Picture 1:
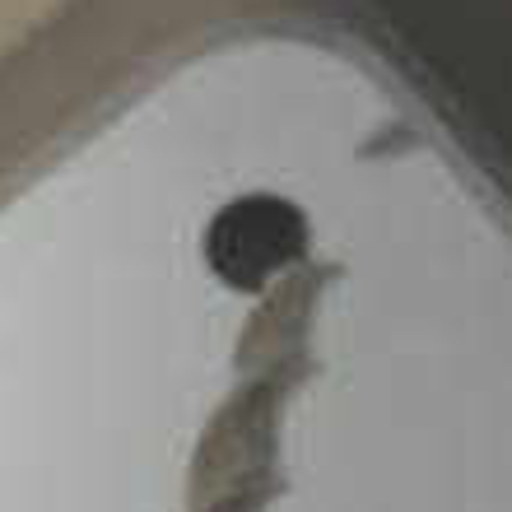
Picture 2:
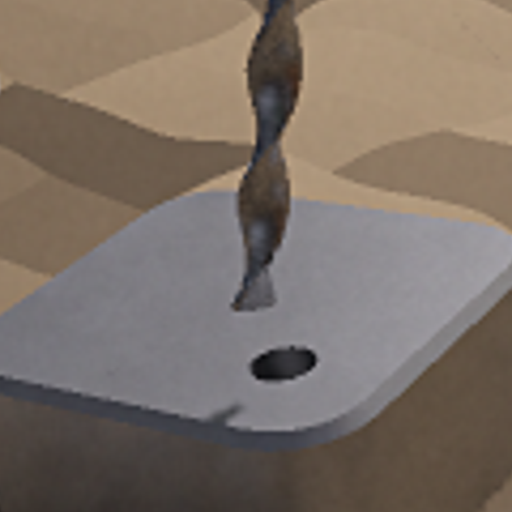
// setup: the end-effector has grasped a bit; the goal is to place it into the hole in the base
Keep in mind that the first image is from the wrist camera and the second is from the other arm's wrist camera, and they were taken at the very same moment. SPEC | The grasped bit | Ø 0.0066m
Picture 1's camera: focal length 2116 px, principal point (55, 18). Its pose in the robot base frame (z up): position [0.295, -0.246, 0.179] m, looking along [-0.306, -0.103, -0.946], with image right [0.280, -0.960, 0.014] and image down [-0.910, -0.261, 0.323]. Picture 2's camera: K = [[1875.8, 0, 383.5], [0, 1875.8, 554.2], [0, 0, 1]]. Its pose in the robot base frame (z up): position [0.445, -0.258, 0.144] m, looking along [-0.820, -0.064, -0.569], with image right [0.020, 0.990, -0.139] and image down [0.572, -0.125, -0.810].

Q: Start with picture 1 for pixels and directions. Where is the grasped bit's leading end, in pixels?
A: (308, 277)
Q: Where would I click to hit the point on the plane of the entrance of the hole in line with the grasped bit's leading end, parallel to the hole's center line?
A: (291, 219)
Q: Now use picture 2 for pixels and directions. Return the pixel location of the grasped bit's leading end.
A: (254, 304)
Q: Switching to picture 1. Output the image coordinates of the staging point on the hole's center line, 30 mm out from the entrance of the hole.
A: (307, 439)
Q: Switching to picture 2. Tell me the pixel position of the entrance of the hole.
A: (283, 363)
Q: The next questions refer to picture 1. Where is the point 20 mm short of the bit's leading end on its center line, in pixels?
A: (268, 397)
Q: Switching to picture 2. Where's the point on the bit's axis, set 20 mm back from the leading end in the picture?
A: (267, 151)
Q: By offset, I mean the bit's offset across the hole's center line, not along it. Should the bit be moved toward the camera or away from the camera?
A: away from the camera
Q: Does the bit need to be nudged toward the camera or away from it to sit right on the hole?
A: Away from it
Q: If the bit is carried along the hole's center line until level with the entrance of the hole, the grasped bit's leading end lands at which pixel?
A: (268, 376)
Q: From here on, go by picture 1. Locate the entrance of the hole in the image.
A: (259, 243)
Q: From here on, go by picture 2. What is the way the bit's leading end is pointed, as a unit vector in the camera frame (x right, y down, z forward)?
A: [-0.12, 0.83, 0.54]
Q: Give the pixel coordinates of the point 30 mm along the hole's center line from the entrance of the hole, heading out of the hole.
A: (240, 145)
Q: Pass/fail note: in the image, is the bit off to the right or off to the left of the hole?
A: Off to the left
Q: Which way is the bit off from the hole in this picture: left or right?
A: left
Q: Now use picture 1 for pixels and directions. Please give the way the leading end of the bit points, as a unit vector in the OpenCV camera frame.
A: [0.24, -0.28, 0.93]
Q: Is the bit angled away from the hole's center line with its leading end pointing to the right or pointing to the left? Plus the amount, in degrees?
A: 14° right
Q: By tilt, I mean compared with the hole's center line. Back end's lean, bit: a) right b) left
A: b
